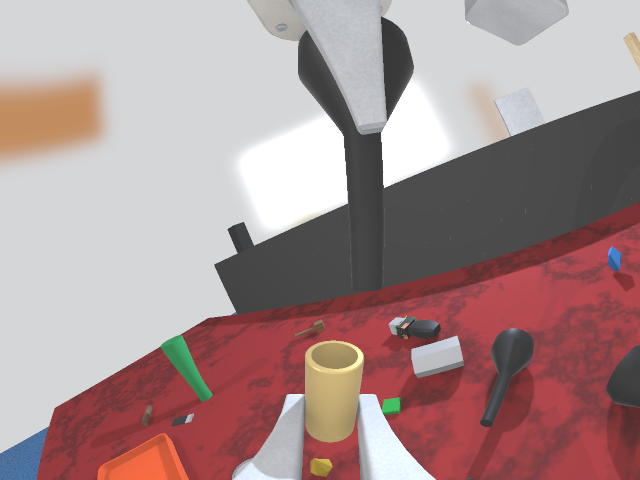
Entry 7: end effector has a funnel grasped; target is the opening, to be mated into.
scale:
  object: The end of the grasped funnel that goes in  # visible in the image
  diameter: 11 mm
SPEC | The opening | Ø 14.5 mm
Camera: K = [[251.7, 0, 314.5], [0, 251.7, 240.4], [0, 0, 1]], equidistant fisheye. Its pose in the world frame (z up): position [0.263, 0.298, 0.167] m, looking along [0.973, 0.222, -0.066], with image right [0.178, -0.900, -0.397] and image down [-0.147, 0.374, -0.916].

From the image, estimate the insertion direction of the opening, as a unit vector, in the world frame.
[0.00, 0.42, -0.91]
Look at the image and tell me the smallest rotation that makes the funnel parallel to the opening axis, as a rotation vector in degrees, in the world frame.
[3, -6, -3]
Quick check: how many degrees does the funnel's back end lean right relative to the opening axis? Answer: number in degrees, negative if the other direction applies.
-3.2
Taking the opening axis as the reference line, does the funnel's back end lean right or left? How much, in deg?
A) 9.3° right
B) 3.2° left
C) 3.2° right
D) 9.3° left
B
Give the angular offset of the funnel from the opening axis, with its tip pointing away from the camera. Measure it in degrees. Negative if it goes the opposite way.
-7.0
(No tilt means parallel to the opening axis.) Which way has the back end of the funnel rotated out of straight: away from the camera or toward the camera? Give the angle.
Away from the camera, 7.0°
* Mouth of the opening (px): (334, 355)
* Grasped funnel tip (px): (367, 287)
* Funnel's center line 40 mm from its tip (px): (362, 145)
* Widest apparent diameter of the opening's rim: 47 px
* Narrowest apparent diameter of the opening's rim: 26 px
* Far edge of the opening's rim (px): (336, 343)
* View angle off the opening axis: 55.4°
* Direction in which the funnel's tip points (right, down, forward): [0.02, 1.00, 0.02]
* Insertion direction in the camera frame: [-0.01, 0.99, 0.15]
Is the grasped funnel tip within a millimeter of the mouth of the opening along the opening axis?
No
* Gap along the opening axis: 23 mm
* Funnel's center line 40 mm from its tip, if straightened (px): (371, 140)
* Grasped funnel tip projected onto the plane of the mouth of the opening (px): (360, 356)
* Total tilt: 7.7°
